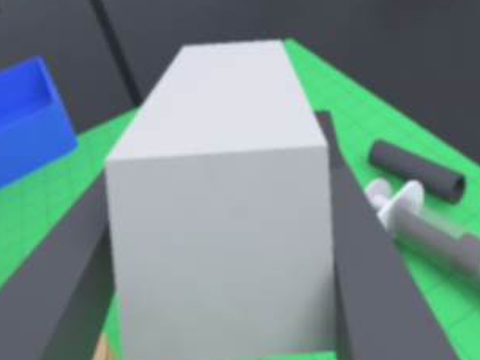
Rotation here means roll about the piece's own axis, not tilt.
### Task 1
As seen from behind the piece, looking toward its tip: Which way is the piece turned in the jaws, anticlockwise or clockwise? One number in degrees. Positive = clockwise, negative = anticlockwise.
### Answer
-2
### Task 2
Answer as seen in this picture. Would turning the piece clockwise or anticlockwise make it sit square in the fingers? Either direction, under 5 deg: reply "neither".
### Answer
neither
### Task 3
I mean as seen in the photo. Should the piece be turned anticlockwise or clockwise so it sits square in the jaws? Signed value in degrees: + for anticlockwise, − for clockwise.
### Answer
-2
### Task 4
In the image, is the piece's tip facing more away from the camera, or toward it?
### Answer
away
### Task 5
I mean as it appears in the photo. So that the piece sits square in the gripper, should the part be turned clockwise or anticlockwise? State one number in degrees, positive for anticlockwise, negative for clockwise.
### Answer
-2
